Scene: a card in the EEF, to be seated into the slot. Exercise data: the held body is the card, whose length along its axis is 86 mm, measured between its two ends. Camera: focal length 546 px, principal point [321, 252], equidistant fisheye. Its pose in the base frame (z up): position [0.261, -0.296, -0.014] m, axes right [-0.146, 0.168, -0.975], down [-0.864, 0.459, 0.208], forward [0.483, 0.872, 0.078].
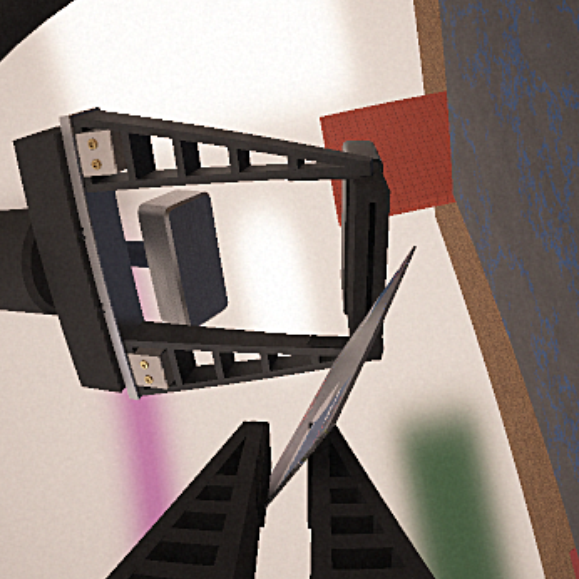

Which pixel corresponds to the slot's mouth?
[369, 281]
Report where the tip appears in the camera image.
[372, 308]
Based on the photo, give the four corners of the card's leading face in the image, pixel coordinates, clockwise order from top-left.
[411, 248], [414, 250], [338, 360], [335, 359]
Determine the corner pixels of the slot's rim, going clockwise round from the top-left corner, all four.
[369, 203], [376, 203], [369, 350], [363, 350]
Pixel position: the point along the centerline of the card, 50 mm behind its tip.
[326, 398]
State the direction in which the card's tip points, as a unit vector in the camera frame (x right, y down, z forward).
[0.31, -0.37, 0.88]
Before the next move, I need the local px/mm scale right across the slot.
3.0
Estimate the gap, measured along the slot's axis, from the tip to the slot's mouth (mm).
6 mm
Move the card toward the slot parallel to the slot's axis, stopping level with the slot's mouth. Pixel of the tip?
[371, 299]
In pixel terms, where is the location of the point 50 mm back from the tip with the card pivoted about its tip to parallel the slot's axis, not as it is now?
[388, 404]
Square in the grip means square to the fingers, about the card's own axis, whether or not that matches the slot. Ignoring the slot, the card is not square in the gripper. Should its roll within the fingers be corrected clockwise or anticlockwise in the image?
Anticlockwise
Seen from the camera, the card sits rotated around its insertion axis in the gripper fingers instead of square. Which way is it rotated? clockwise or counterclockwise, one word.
clockwise
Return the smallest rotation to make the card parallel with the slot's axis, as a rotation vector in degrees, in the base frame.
[11, -14, -4]
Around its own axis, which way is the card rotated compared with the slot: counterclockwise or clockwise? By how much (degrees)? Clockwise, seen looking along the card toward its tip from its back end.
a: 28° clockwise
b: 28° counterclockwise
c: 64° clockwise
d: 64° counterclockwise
a
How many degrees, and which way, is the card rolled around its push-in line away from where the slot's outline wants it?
28° clockwise.
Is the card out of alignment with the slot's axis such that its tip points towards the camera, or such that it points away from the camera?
Away
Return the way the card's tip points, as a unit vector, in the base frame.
[0.69, 0.65, -0.31]
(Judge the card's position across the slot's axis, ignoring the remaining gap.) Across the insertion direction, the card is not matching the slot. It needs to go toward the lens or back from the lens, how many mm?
Toward the lens, 7 mm.
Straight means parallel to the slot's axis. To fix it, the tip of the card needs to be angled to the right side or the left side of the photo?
It needs to be angled to the left side.
